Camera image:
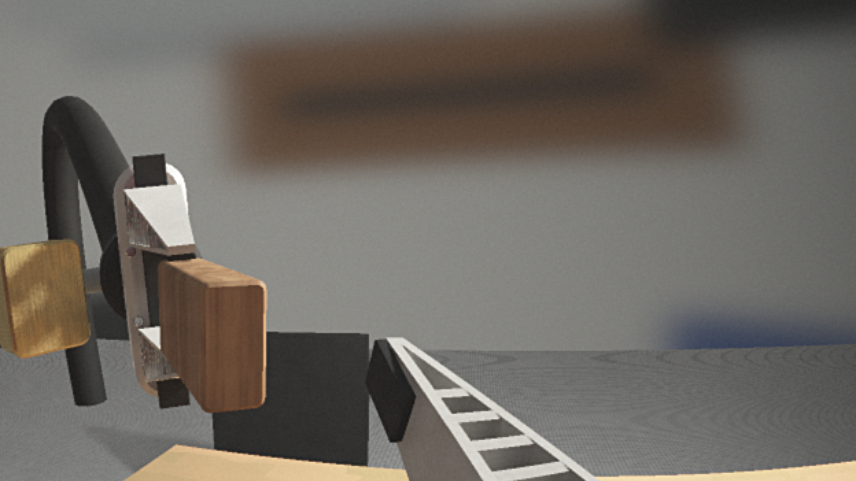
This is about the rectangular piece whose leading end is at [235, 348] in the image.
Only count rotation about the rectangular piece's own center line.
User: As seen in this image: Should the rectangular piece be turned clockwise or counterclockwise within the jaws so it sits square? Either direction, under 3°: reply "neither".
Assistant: counterclockwise
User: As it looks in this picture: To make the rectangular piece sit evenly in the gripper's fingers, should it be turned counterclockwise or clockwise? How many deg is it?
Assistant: 4° counterclockwise
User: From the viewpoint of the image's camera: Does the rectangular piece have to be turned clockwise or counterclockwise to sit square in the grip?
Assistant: counterclockwise
